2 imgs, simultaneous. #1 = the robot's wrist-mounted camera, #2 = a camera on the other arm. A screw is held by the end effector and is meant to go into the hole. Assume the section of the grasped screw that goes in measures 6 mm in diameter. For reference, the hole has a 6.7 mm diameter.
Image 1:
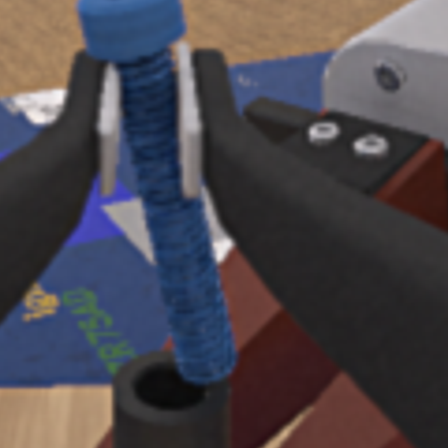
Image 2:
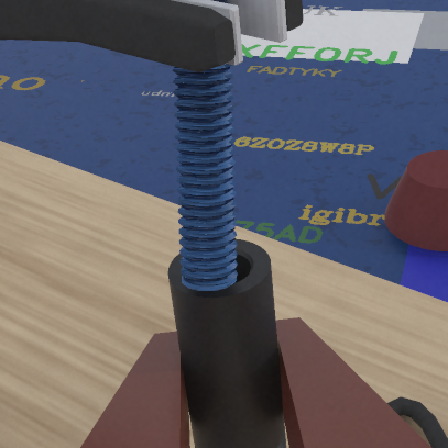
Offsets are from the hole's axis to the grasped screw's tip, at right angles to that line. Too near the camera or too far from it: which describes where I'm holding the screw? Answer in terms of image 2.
Too near the camera.
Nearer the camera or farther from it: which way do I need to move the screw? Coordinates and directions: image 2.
Farther from it.
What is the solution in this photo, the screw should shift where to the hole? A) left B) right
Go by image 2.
B
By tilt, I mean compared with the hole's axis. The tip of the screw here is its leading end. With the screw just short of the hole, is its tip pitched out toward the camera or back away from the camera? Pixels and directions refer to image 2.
Out toward the camera
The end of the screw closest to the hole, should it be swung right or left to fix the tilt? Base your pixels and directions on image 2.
It should be swung right.
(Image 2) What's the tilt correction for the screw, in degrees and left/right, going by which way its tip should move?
5° right
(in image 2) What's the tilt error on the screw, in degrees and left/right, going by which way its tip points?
5° left
